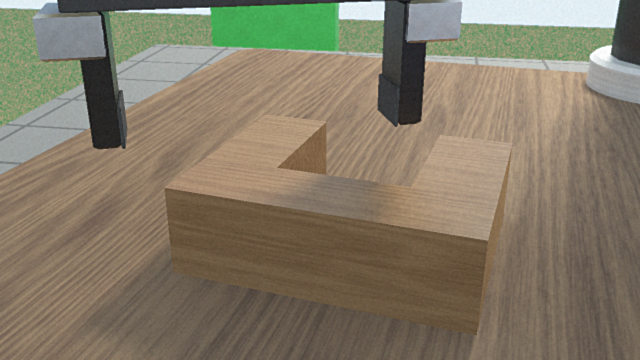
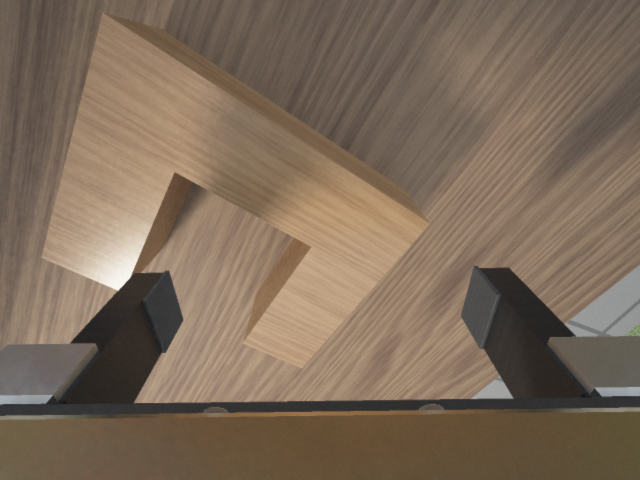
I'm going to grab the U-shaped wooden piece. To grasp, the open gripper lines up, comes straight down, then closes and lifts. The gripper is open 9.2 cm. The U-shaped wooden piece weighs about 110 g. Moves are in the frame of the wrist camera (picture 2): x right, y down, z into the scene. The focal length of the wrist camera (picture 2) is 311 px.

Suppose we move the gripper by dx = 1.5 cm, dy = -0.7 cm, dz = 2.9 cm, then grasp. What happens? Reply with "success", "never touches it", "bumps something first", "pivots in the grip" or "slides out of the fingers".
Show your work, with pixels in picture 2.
Open fingertips: (246, 266) and (471, 262)
Their height above the table: 1.4 cm
Way in: clear.
The fingers overlap it by 1.7 cm from their tips.
Width at the pads: 3.8 cm
Once gripped, the pads press on it head-on.
Weight: about 110 g
Center of mass: (248, 208), 4.0 cm horizontally from the middle of where it's gripped
The pads can hold that.
Answer: success

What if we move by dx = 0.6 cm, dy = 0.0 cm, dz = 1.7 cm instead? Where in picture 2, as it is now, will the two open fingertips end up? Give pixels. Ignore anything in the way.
(214, 287) and (461, 284)

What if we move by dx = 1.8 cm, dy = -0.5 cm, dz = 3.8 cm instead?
(257, 268) and (466, 265)
